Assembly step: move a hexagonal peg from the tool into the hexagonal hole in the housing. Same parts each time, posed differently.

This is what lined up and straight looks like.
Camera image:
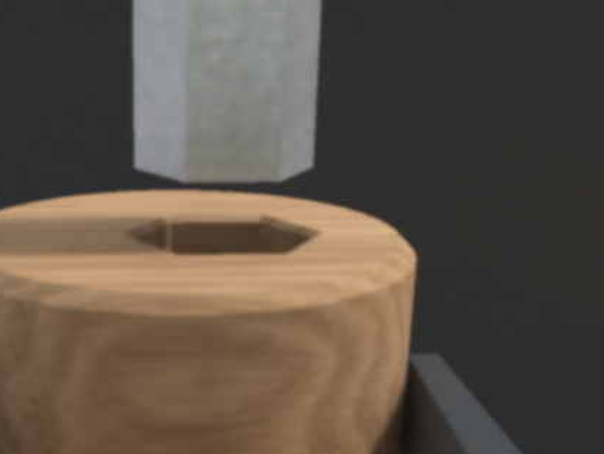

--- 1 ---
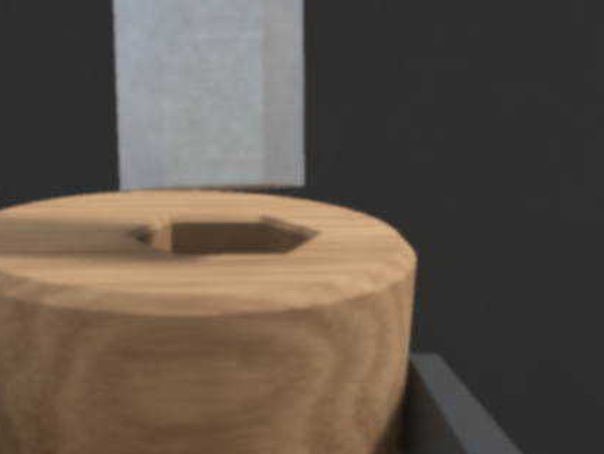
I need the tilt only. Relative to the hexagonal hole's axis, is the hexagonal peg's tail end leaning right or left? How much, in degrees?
2.3 degrees left
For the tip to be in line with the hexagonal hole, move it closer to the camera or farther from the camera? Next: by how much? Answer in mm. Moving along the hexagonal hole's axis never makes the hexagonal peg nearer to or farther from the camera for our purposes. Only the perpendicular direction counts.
4.1 mm farther
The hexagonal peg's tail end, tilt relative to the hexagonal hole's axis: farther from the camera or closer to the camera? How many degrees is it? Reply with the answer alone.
12.4 degrees farther
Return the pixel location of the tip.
[212, 188]
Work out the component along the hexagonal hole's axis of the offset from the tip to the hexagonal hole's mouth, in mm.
5.7

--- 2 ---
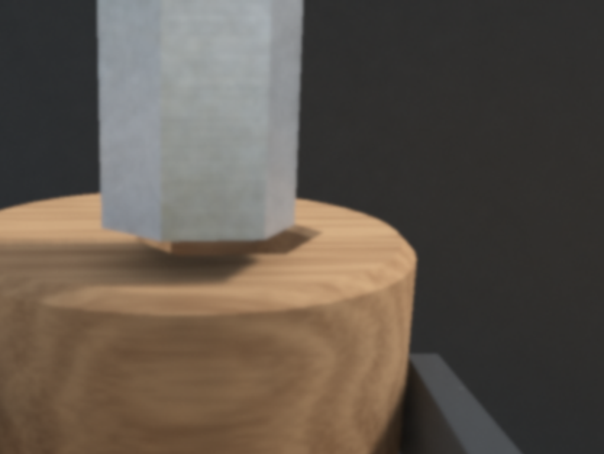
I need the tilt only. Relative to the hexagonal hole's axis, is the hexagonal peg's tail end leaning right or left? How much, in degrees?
0.1 degrees left
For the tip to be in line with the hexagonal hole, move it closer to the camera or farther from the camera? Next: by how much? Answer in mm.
12.7 mm farther
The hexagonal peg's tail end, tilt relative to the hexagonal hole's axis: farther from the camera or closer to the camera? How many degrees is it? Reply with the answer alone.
3.6 degrees farther
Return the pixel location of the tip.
[199, 226]
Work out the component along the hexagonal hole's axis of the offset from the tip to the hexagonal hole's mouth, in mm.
3.6
